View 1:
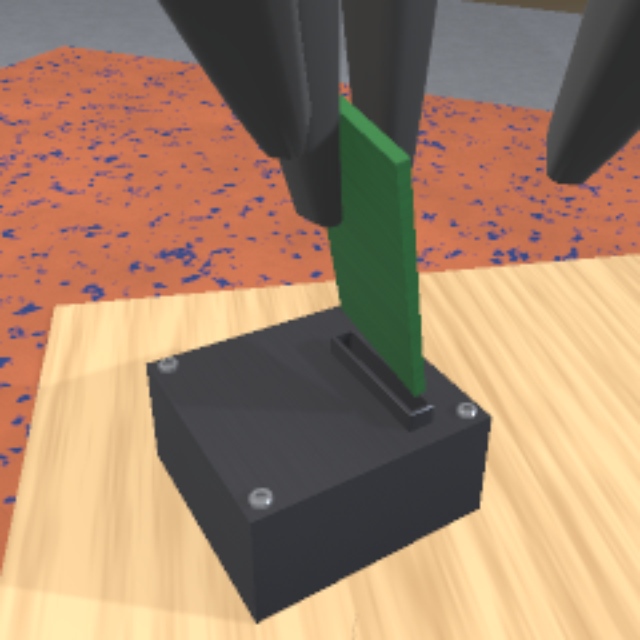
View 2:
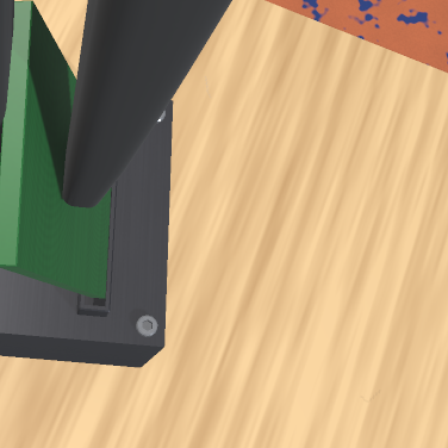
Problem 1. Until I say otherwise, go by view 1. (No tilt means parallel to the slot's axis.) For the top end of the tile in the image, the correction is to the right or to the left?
right
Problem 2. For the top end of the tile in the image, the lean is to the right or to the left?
left
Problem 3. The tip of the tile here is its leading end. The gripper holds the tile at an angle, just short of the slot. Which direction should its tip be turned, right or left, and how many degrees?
Left, 6 degrees
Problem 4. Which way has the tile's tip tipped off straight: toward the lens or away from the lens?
Away from the lens, by 19°.
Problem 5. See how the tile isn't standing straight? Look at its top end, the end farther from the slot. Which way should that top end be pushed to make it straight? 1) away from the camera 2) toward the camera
1
